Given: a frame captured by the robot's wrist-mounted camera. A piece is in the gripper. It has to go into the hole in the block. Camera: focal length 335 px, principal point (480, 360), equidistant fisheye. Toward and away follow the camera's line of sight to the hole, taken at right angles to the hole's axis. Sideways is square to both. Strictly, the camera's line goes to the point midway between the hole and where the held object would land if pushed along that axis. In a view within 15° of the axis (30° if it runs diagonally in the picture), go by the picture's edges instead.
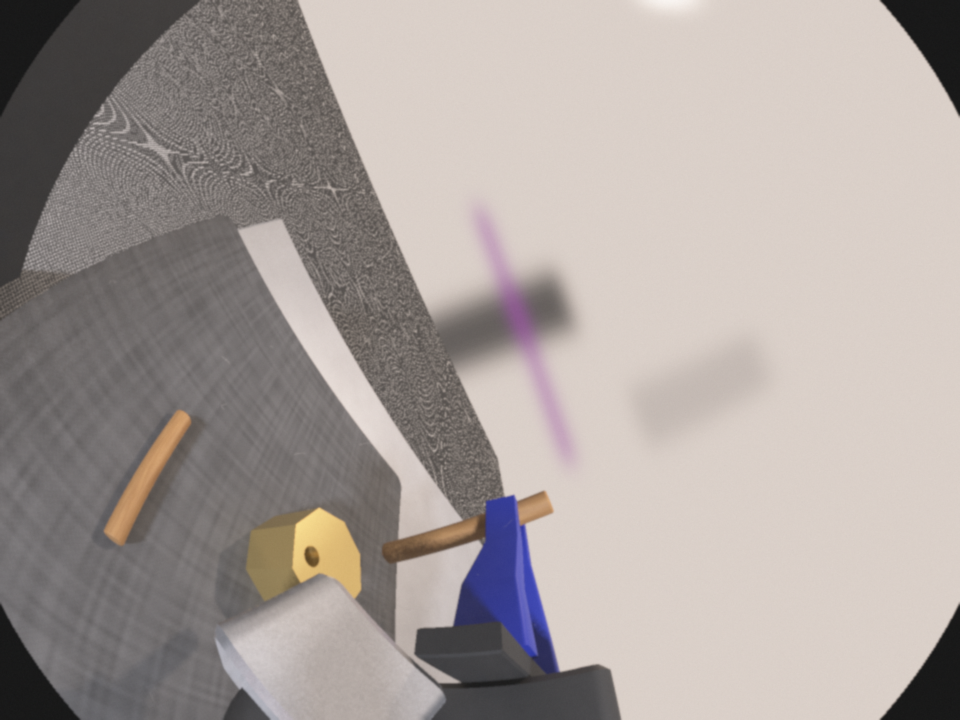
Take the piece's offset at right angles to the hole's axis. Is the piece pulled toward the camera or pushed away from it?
pulled

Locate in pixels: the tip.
(387, 553)

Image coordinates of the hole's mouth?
(311, 556)

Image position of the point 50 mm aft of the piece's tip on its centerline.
(497, 521)

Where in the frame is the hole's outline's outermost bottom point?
(314, 567)

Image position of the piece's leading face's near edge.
(382, 554)

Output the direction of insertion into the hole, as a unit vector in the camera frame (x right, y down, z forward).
[-0.94, 0.34, 0.09]

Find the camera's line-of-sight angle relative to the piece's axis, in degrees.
60°

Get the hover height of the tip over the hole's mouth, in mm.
45.1 mm

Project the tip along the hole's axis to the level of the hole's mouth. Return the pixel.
(310, 562)
